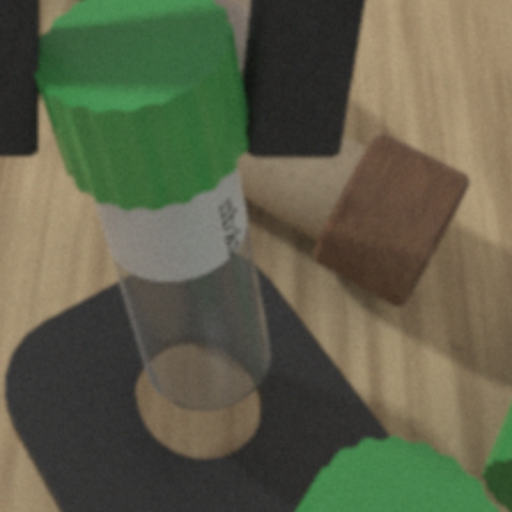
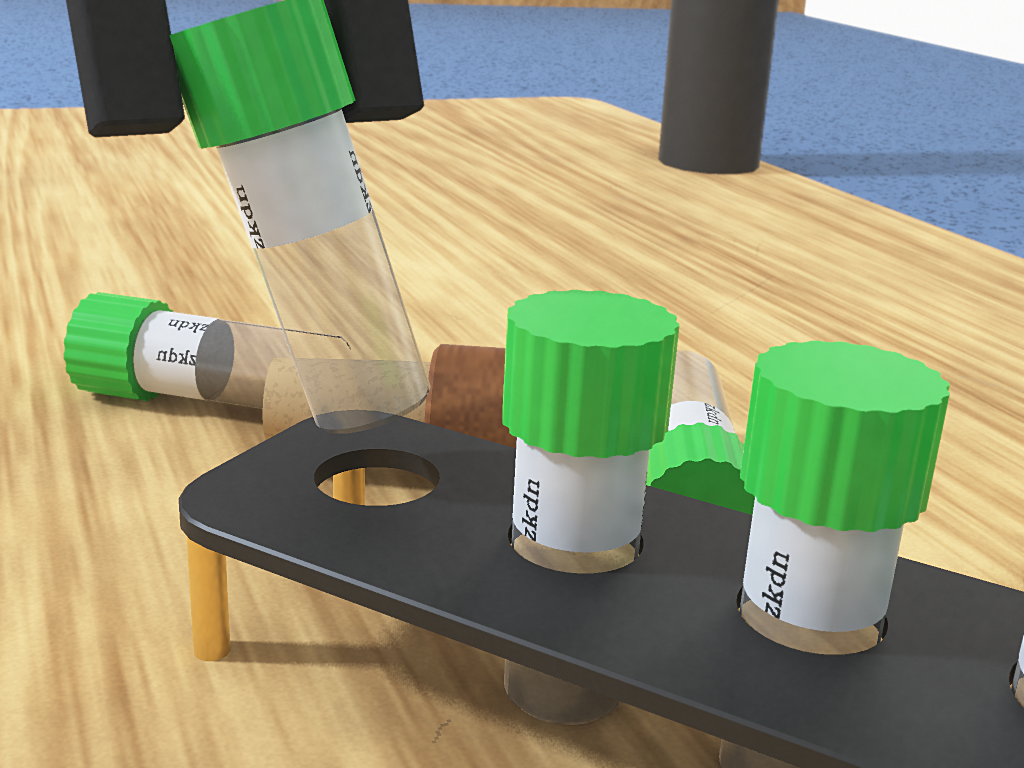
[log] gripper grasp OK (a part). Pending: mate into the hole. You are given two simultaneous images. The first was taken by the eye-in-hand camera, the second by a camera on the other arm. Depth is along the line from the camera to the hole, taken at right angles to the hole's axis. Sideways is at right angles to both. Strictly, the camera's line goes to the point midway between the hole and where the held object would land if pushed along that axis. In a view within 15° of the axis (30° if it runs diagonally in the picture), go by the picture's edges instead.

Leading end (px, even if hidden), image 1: (208, 359)
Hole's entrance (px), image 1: (199, 394)
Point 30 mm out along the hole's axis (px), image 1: (230, 294)
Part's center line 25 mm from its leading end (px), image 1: (177, 232)
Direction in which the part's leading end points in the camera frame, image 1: [0.22, 0.75, 0.62]
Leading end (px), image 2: (375, 409)
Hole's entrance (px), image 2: (377, 475)
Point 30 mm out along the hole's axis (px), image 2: (378, 267)
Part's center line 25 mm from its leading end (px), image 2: (315, 235)
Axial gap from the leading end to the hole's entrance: 9.7 mm
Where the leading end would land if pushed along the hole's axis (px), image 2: (374, 473)
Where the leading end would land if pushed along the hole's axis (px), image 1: (199, 388)
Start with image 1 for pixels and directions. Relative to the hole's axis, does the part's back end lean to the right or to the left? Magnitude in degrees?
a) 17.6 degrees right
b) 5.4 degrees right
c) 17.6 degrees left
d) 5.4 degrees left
c
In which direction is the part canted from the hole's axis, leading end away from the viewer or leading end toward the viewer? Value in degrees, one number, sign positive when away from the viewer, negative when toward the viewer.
-7.1
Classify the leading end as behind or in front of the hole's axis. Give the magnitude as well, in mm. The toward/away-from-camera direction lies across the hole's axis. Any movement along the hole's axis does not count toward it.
Behind, 0.8 mm
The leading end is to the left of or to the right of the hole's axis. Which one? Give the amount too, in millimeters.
Left, 0.3 mm
